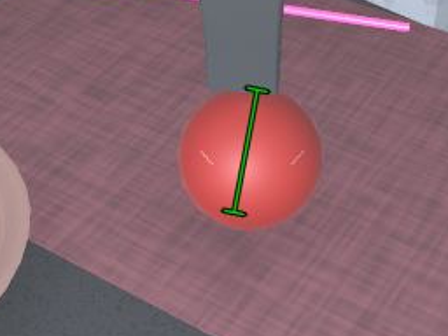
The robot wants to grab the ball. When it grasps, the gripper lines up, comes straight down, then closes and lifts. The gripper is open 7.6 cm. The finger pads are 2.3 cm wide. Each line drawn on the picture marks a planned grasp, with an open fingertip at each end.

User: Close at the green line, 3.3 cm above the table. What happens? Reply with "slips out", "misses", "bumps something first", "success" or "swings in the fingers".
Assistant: success
